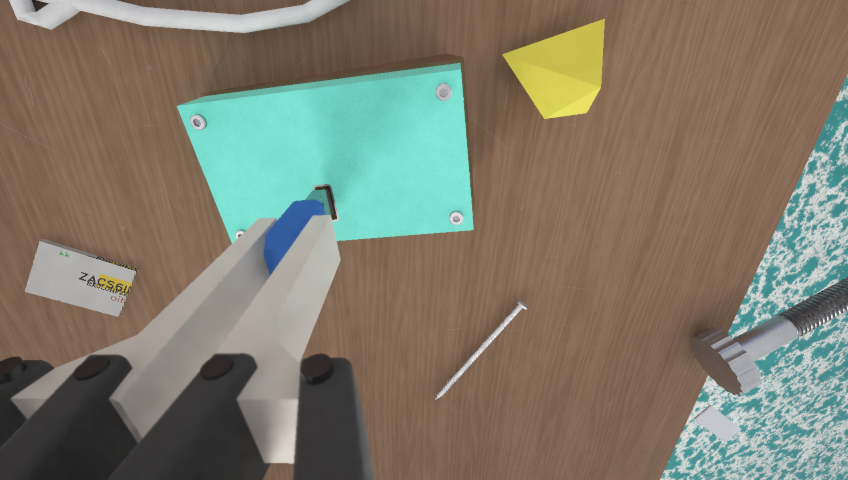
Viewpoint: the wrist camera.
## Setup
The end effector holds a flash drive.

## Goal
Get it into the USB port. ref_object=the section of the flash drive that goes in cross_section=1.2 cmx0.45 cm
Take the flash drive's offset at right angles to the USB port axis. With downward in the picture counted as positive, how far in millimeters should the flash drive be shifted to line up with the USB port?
+1.4 mm
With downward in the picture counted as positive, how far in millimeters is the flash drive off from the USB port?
-1.4 mm
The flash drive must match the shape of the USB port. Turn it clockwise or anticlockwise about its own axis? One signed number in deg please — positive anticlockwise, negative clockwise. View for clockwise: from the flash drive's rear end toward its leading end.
+2.5
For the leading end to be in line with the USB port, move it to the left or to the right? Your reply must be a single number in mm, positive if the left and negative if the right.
+0.5
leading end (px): (322, 206)
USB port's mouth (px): (326, 203)
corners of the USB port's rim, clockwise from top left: (314, 187), (329, 185), (337, 219), (323, 220)
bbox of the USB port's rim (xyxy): [314, 185, 337, 220]
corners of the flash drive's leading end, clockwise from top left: (312, 190), (325, 189), (332, 222), (319, 223)
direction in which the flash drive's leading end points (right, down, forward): [0.07, -0.48, 0.87]
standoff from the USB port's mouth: 5.5 mm
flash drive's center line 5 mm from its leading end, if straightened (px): (318, 213)
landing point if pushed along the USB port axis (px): (327, 199)
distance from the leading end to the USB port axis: 1.5 mm
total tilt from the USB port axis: 0.4 degrees
